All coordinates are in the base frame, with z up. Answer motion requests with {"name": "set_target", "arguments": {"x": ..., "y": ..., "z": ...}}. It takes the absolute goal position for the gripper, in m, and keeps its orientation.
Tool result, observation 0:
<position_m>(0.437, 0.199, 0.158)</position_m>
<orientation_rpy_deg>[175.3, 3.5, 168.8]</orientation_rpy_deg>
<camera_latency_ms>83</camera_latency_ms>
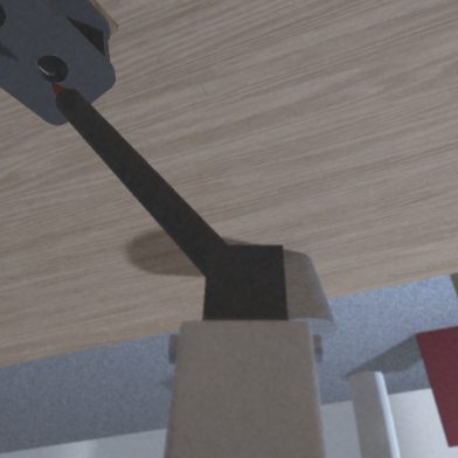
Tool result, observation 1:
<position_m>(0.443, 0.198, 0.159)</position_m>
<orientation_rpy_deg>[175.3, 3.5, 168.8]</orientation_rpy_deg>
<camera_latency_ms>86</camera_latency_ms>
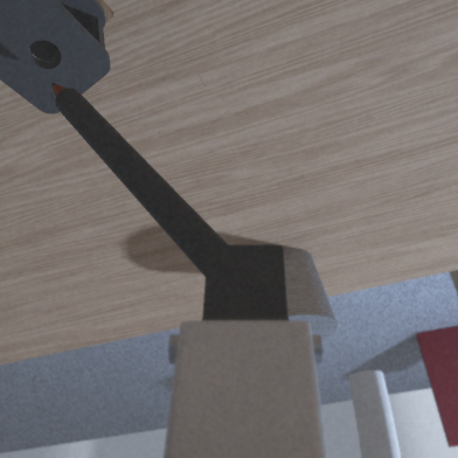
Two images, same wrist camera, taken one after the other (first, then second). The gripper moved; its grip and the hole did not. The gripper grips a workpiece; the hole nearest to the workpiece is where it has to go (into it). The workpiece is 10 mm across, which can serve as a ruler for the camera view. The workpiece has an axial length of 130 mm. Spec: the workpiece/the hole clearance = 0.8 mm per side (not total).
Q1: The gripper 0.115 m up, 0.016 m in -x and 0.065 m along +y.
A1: {"name": "set_target", "arguments": {"x": 0.427, "y": 0.263, "z": 0.274}}

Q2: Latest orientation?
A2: [175.3, 3.5, 168.8]
